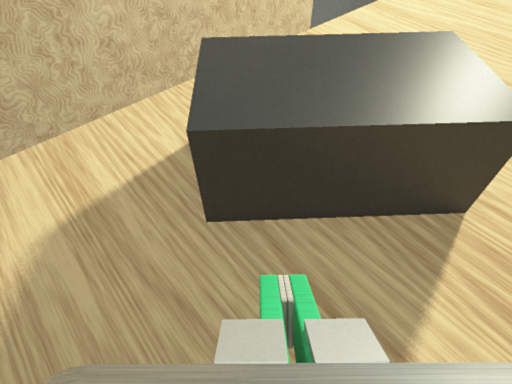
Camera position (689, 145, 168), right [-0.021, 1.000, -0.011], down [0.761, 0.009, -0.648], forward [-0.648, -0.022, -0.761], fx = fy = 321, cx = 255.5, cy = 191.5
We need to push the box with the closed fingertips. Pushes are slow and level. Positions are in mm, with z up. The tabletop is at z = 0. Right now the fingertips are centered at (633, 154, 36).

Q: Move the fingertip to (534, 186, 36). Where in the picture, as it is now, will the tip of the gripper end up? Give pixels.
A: (328, 141)

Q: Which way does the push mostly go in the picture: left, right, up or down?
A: up

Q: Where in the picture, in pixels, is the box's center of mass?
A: (332, 124)

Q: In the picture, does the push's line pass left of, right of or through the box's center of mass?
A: Through it

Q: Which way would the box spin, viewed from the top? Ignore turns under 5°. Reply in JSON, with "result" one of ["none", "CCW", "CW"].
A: {"result": "none"}
